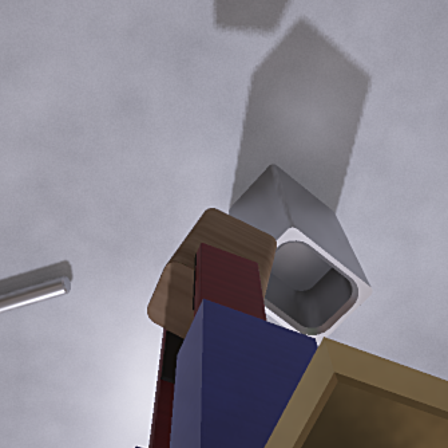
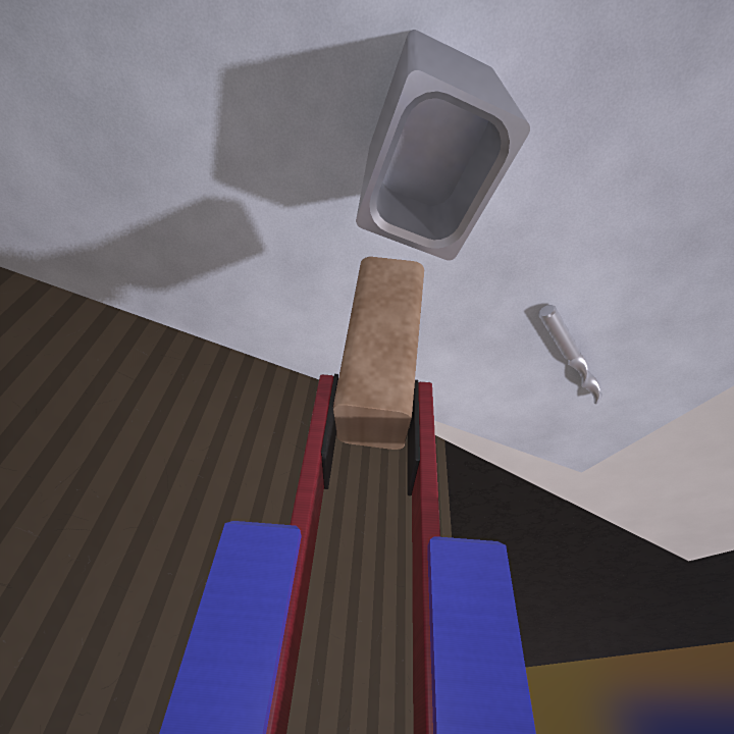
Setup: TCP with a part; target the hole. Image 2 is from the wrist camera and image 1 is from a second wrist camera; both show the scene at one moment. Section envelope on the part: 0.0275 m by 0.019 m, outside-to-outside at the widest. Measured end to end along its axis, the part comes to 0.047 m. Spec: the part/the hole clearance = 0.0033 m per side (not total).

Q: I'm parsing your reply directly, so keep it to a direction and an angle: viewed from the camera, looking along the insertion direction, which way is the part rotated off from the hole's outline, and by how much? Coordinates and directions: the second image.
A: counterclockwise 18°
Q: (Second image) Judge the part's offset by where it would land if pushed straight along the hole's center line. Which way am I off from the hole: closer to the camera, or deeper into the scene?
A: Deeper into the scene.
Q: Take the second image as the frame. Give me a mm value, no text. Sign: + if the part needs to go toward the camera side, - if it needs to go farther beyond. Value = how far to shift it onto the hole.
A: 30.9
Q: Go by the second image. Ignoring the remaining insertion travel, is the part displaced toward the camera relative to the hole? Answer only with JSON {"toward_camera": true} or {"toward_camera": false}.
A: {"toward_camera": false}
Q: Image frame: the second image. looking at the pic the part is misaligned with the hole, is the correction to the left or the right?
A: to the right
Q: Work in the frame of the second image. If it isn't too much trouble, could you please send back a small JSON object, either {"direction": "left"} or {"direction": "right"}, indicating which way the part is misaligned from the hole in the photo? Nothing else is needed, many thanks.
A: {"direction": "left"}
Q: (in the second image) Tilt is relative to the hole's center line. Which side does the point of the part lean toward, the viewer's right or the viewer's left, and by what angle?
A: The viewer's right, 5°
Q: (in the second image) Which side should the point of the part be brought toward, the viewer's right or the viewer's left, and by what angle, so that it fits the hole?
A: The viewer's left, 5°
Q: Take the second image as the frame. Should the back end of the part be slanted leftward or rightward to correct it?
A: It should be slanted rightward.
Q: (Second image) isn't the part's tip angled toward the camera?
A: yes
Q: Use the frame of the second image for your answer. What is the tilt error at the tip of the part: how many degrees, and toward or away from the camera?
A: 14° toward the camera
